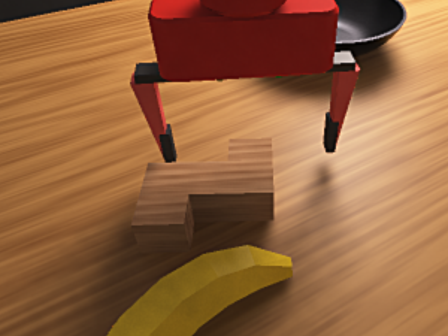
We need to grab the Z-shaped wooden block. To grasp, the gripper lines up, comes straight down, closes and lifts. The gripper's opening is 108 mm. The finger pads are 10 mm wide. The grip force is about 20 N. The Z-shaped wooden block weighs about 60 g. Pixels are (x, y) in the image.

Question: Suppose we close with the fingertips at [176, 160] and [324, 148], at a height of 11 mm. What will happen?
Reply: It's held firmly, and lifts cleanly.
